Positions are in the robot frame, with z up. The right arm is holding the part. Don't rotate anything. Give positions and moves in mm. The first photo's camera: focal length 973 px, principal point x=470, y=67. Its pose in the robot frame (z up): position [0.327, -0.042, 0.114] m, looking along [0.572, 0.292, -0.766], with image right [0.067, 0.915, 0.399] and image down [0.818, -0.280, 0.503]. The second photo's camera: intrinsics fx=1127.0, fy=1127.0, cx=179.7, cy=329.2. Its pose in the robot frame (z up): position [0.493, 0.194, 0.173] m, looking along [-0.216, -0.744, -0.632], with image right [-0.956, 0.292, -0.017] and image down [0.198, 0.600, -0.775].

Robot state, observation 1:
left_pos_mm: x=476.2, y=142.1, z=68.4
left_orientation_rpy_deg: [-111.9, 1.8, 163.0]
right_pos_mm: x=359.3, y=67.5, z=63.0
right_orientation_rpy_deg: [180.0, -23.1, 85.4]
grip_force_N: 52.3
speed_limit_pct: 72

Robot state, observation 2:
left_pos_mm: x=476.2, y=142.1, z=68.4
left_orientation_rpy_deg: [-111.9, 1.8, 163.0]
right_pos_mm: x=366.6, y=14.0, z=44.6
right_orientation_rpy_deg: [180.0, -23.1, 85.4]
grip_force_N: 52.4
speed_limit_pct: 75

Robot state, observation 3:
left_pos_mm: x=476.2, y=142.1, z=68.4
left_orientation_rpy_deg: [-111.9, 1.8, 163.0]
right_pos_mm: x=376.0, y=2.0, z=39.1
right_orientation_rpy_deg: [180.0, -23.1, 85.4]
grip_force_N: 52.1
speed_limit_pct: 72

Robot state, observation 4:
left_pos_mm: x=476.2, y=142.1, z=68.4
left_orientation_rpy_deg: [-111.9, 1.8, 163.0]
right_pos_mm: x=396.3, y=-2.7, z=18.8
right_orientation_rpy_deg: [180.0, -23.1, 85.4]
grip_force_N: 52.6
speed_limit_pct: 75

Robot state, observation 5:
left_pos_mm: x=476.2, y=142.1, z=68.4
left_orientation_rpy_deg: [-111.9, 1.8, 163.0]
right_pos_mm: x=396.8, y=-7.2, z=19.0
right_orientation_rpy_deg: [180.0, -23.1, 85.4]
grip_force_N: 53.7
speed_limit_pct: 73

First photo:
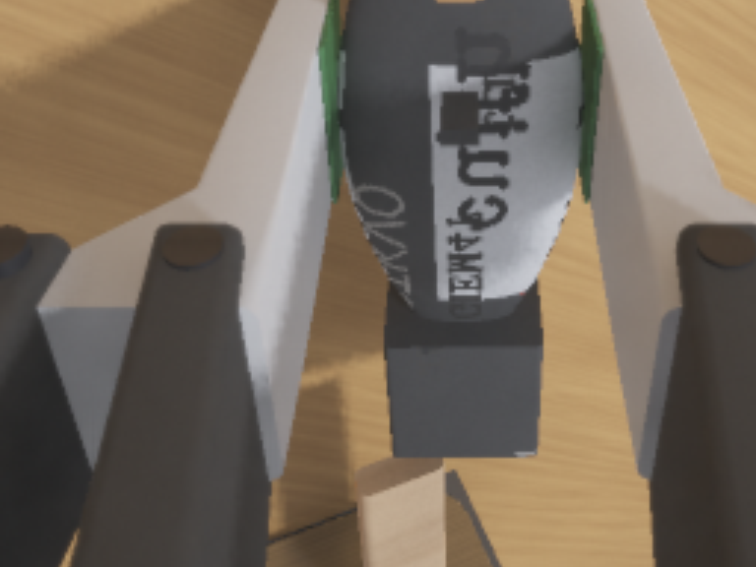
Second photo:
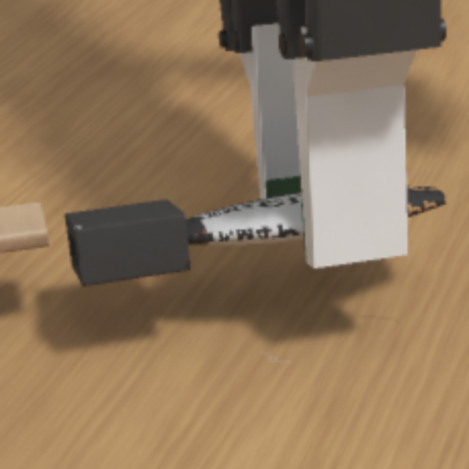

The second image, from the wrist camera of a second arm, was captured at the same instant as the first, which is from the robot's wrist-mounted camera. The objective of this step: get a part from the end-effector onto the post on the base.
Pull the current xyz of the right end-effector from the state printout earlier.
x=396.8, y=-7.2, z=19.0
